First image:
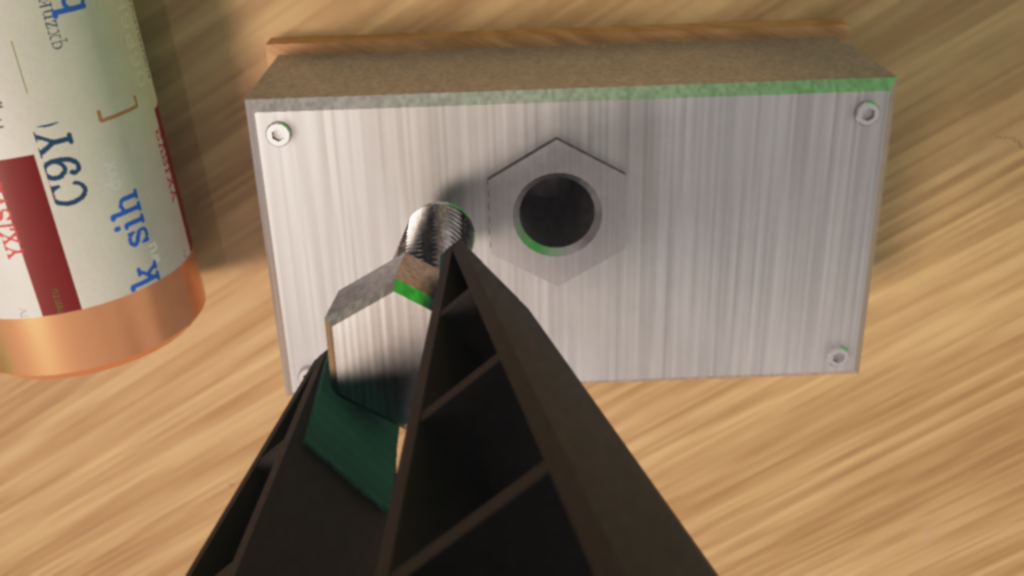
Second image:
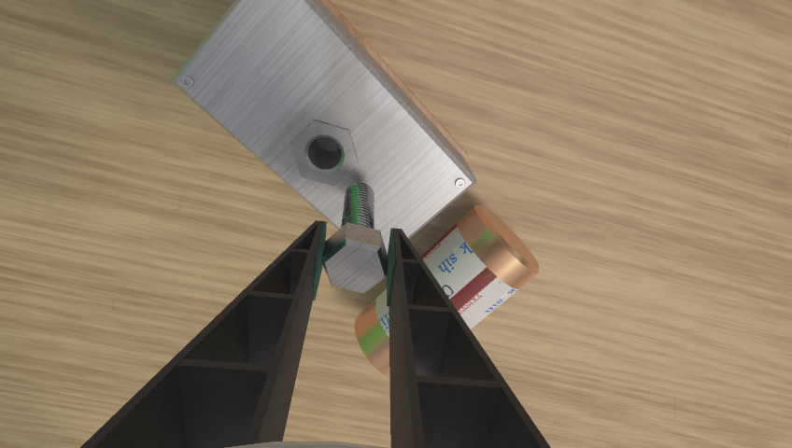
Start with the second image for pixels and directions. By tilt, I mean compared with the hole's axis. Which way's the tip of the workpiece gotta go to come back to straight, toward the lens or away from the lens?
Away

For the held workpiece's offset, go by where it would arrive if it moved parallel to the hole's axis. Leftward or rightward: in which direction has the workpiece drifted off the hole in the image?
Rightward

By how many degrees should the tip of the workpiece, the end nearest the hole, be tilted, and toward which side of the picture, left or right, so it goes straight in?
1.9° to the right

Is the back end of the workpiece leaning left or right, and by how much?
Right, 1.9°

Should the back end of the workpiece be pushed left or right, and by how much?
Left, 1.9°

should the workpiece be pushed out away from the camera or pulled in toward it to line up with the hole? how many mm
pulled in toward the camera, 10.8 mm
